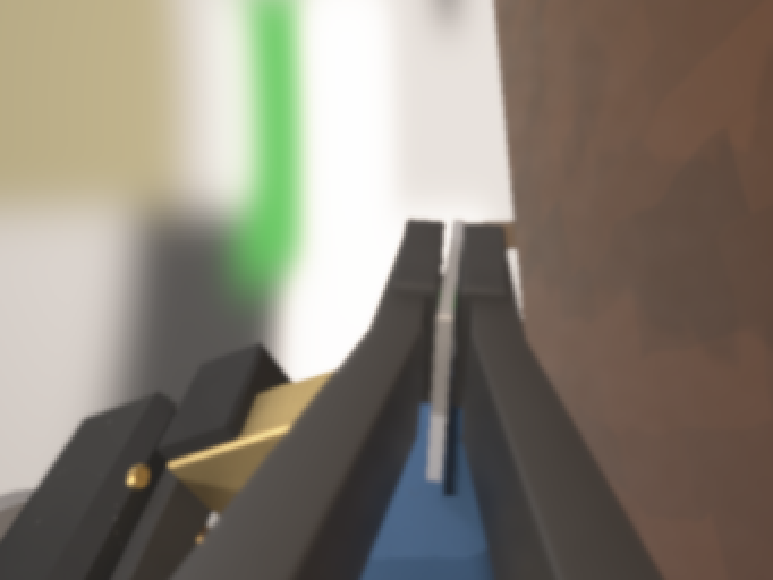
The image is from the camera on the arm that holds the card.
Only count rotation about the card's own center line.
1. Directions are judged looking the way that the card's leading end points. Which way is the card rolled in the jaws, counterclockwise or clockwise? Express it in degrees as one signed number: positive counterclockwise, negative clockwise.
-2
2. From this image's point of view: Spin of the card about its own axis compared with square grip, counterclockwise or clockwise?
Clockwise
